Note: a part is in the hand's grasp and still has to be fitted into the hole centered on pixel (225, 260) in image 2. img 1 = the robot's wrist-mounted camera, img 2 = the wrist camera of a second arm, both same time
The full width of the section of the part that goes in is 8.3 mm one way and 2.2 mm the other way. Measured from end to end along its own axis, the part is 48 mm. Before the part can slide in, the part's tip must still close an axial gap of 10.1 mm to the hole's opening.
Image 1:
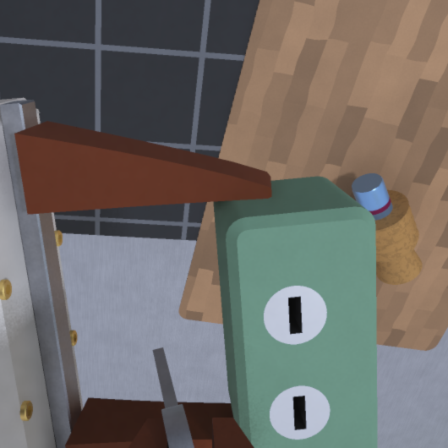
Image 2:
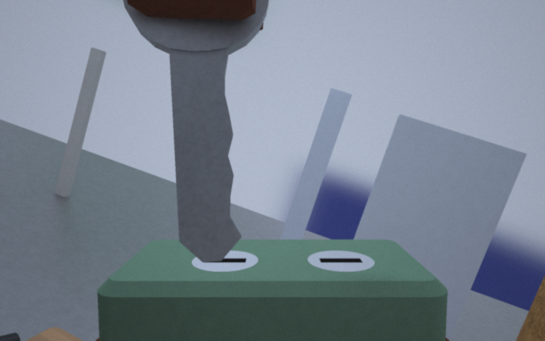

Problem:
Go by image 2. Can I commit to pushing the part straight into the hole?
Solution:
Not yet. Tilt the part's tail end 2° right and 7° toward the camera, pivoting on its tip. Roll it 6° clockwise, as seen from its tail end. Move the part 2.2 mm right and 30.5 mm away from the camera. Then guide it straight in.
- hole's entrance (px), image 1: (295, 315)
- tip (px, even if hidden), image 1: (160, 360)
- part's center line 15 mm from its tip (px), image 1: (169, 397)
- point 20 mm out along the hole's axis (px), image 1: (318, 361)
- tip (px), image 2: (212, 260)
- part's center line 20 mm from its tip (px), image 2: (204, 114)
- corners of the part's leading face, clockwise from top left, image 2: (203, 259), (221, 257), (221, 260), (202, 262)
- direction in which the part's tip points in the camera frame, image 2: [0.06, 1.00, -0.02]
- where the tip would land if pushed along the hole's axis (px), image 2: (213, 330)
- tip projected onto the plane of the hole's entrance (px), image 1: (160, 337)
